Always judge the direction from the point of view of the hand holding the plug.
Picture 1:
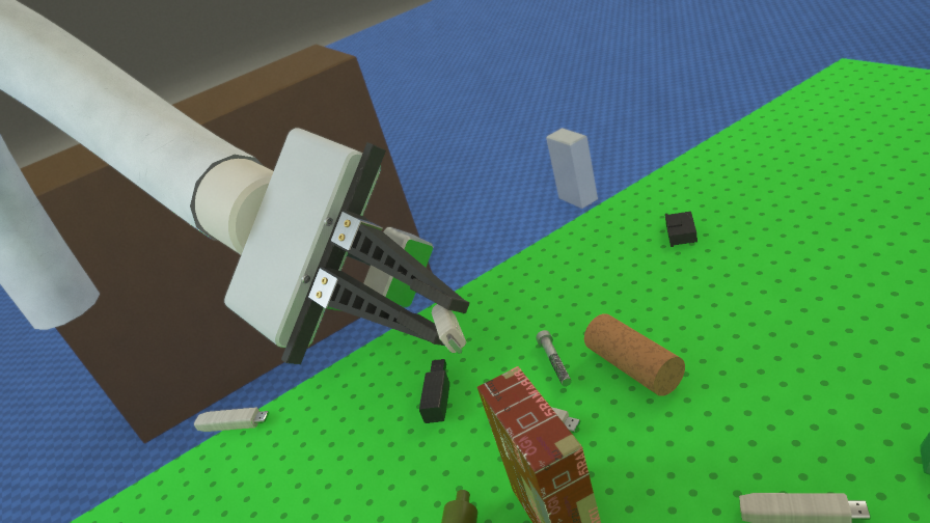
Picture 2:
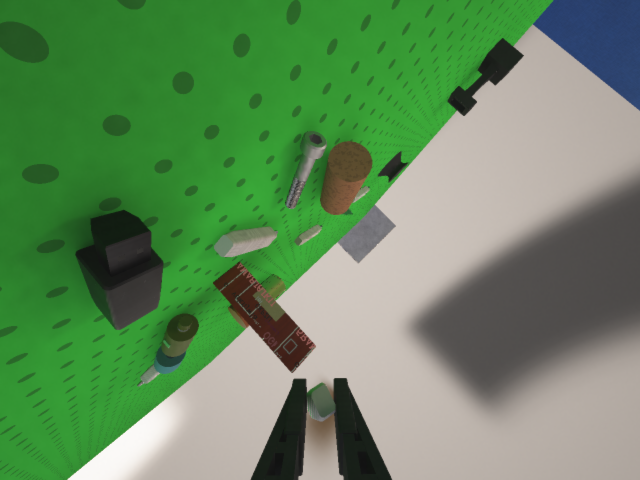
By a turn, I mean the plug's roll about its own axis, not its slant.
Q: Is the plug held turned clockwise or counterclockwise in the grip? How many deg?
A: 29.0 degrees counterclockwise
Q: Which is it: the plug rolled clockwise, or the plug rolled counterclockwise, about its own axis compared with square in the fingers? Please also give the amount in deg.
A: 29.0 degrees counterclockwise
